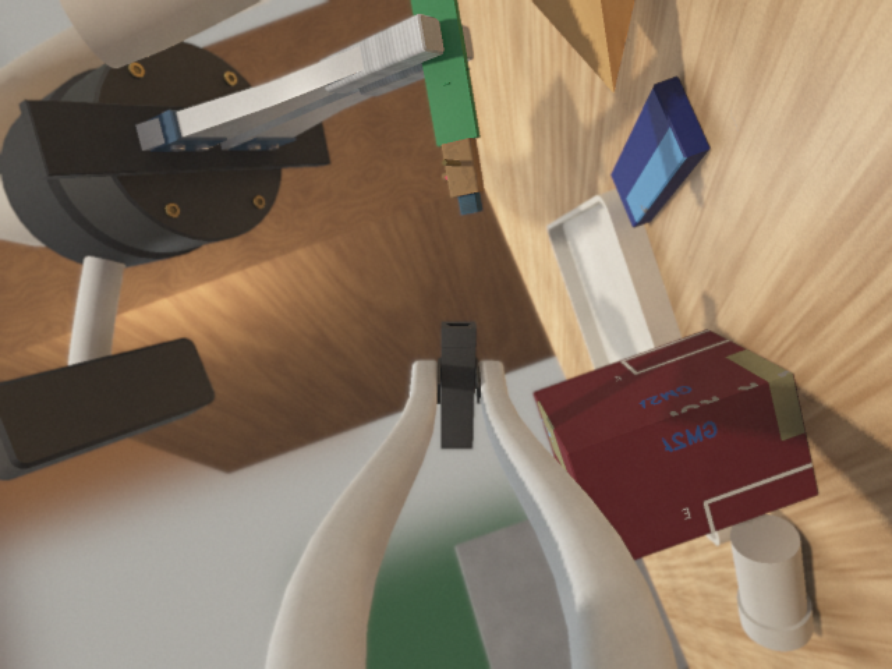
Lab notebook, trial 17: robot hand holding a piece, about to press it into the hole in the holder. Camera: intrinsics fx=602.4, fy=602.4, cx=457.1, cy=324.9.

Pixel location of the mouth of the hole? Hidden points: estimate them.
[458, 324]
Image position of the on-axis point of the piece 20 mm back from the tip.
[457, 131]
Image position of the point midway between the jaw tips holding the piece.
[448, 37]
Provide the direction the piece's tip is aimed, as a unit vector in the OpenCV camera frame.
[0.18, 0.97, 0.17]
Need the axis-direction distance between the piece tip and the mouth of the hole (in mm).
30 mm
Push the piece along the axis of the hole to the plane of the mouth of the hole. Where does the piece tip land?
[468, 323]
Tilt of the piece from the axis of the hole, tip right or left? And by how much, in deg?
right, 11 degrees
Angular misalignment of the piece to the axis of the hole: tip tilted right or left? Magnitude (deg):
right, 11 degrees
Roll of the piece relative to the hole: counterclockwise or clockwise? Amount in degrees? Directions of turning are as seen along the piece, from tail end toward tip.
Unclear from this view: probably between 31 degrees clockwise and 4 degrees clockwise. A closer look or another angle would help.
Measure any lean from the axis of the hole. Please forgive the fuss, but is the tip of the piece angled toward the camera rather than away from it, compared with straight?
Yes
